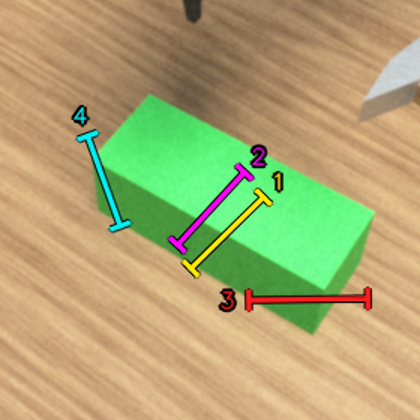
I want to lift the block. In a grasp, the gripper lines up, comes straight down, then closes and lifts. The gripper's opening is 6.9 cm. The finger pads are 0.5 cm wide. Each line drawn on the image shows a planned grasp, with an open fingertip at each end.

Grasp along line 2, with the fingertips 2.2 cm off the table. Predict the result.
It's held firmly, and lifts cleanly.
